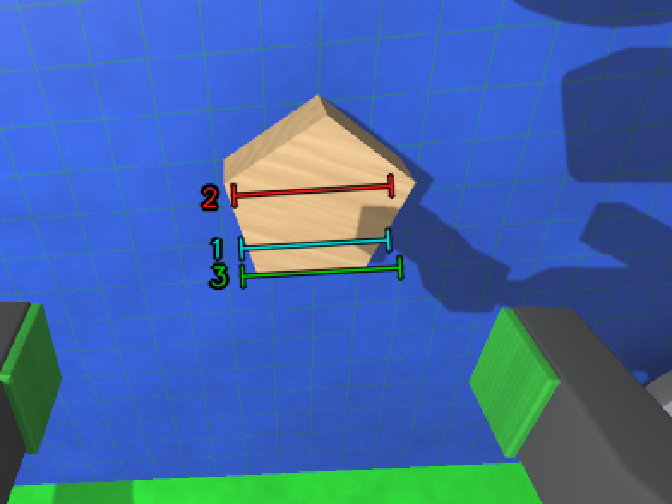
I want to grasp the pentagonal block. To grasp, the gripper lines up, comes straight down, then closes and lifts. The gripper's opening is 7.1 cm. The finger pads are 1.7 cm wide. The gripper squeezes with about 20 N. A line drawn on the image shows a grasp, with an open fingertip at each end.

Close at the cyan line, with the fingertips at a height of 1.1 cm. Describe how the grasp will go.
It's held firmly, and lifts cleanly.
